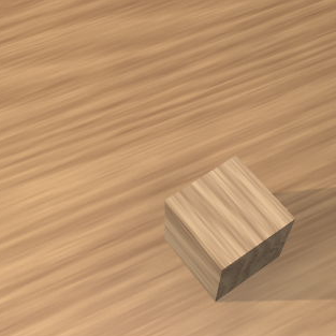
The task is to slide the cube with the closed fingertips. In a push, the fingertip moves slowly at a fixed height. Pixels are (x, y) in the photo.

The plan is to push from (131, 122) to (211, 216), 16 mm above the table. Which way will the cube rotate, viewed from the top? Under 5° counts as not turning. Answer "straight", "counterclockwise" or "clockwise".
straight
